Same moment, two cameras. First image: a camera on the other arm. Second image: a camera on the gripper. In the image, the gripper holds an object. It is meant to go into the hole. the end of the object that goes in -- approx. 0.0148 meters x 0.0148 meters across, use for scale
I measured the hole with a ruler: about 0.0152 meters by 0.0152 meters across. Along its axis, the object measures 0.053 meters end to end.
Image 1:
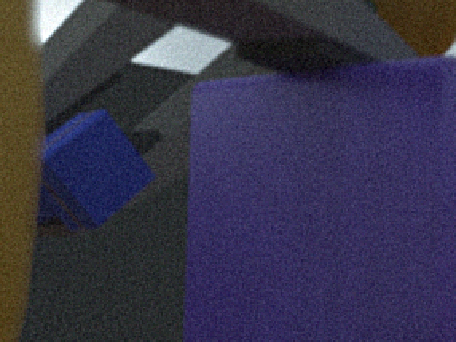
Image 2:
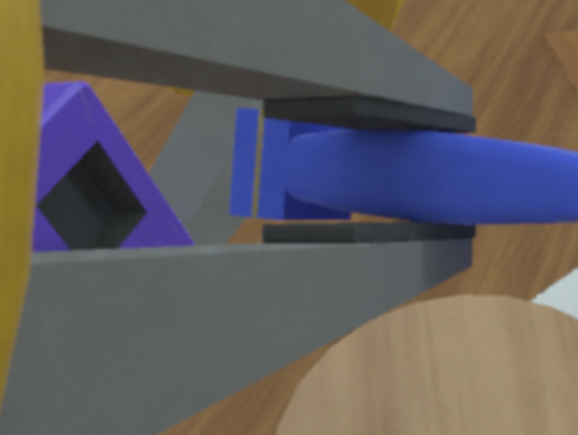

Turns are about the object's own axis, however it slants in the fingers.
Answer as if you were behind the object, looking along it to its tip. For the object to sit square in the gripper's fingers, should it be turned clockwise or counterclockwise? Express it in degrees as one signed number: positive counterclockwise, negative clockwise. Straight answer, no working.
0
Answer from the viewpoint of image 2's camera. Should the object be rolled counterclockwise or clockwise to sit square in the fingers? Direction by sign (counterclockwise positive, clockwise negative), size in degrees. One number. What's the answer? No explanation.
0
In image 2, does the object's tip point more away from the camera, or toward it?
Away
